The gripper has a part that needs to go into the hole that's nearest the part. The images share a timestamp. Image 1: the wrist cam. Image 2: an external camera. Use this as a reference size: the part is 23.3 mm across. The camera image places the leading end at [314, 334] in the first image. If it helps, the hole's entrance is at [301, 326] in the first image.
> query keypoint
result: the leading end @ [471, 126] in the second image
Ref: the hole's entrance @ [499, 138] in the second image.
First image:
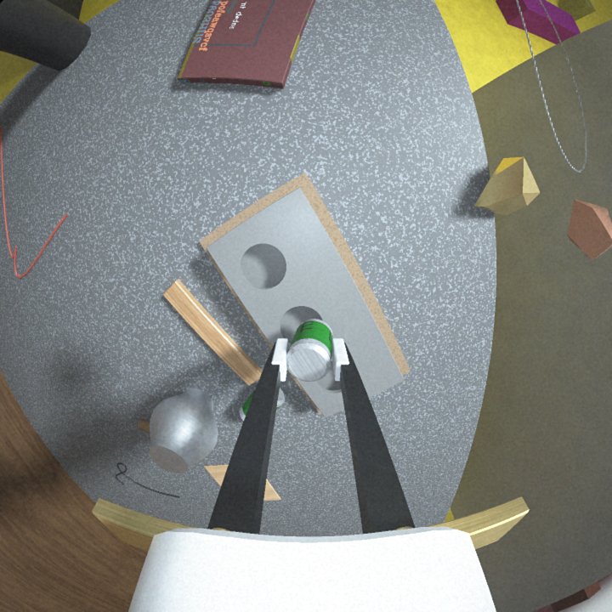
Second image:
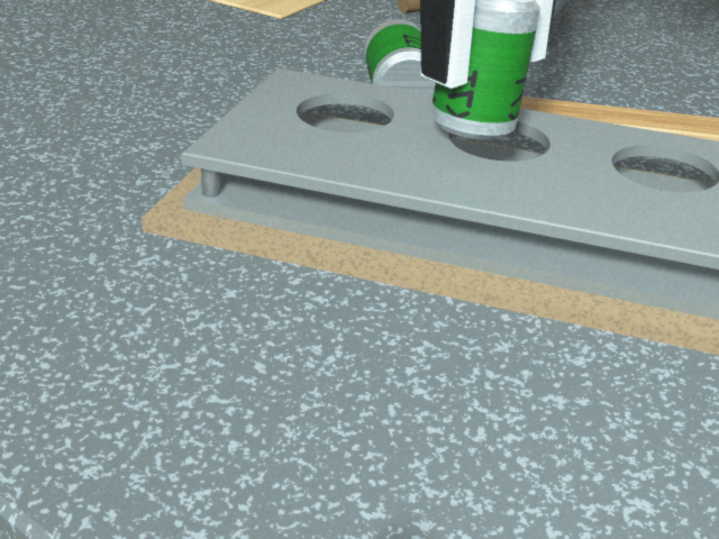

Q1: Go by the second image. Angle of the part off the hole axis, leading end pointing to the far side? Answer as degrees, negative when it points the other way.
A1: -5

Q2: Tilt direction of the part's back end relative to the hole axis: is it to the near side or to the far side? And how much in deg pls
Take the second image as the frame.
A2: far side, 5°

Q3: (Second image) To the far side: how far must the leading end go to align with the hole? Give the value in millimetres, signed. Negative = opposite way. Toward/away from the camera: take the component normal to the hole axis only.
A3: 4.0

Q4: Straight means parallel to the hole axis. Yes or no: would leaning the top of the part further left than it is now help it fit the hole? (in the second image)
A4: yes

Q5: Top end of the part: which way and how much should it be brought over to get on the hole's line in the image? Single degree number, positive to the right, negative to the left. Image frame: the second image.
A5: -4°
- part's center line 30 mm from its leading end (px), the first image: [308, 359]
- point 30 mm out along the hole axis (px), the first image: [300, 349]
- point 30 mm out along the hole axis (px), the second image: [513, 33]
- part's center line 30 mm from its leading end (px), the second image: [492, 17]
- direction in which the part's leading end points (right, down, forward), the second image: [-0.13, 0.88, 0.46]
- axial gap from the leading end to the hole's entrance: 4.4 mm
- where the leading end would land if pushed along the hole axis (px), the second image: [469, 141]
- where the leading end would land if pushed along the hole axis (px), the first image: [314, 331]

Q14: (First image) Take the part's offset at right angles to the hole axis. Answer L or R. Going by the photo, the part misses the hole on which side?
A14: R
